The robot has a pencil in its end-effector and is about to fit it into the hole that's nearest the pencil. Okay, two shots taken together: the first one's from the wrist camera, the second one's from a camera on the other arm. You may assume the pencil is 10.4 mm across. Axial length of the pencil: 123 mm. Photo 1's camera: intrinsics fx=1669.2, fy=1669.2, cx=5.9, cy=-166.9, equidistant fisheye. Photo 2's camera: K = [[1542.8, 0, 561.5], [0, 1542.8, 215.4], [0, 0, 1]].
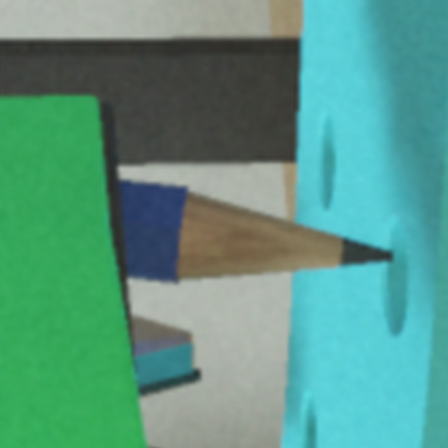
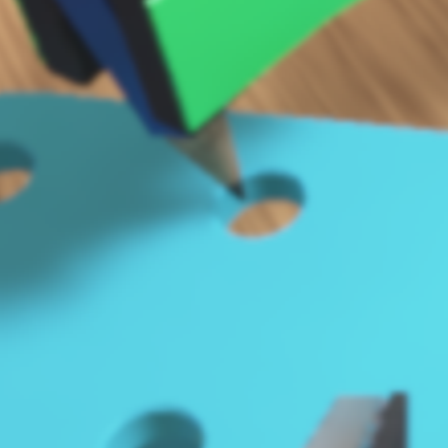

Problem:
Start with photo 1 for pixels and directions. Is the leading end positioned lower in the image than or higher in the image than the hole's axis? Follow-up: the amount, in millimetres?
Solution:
higher, 2 mm

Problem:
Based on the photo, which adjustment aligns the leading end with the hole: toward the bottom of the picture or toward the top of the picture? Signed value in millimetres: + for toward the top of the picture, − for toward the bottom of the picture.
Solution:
-2

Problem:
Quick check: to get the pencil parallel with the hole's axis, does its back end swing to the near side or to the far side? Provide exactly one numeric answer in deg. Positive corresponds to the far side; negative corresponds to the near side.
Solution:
-9.5

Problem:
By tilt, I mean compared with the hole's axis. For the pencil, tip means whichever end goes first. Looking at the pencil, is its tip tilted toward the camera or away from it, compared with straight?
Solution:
toward

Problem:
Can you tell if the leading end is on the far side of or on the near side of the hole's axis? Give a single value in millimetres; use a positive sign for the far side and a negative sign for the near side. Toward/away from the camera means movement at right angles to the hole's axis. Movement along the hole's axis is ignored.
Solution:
-1
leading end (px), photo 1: (393, 256)
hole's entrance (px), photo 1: (394, 276)
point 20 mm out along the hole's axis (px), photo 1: (190, 283)
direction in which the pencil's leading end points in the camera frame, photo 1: [0.98, 0.08, -0.19]
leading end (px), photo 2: (242, 197)
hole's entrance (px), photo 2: (258, 202)
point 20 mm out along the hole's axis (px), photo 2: (223, 85)
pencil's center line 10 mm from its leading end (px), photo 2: (214, 154)
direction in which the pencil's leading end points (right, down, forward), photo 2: [0.15, 0.51, 0.85]
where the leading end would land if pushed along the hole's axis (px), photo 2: (242, 198)
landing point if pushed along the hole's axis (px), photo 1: (396, 256)
